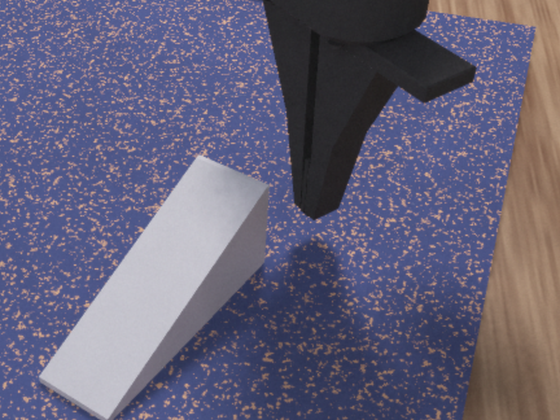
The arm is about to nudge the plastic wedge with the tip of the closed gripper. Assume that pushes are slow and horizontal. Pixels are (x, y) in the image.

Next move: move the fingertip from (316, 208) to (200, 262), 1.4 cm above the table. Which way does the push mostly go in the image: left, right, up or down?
left

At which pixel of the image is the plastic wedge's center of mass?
(179, 272)

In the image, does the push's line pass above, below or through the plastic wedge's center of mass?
Through it

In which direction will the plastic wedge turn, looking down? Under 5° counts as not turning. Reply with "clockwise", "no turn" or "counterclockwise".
no turn
